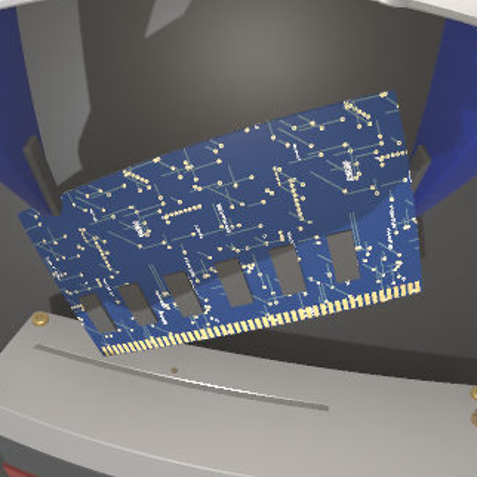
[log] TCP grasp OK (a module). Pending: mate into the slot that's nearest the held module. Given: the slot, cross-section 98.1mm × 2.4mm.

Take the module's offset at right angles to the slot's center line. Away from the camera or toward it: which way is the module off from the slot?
away
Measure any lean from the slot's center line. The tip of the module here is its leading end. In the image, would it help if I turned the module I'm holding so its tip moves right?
No
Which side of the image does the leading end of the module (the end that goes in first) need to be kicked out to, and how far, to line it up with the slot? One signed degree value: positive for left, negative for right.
24°
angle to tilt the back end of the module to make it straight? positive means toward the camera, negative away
+2°
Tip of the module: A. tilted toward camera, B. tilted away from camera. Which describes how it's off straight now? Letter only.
A
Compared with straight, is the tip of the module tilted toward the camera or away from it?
The tip is tilted 2° toward the camera.
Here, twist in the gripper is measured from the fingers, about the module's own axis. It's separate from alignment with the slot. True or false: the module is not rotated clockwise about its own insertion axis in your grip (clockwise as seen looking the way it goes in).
False
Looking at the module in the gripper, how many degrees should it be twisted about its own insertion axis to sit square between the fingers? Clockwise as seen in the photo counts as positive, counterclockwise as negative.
-6°
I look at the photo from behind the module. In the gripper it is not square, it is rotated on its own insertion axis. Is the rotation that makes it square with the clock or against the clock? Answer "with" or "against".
against
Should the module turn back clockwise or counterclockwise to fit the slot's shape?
clockwise
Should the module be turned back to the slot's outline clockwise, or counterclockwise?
clockwise
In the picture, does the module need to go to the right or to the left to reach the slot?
It needs to go to the left.
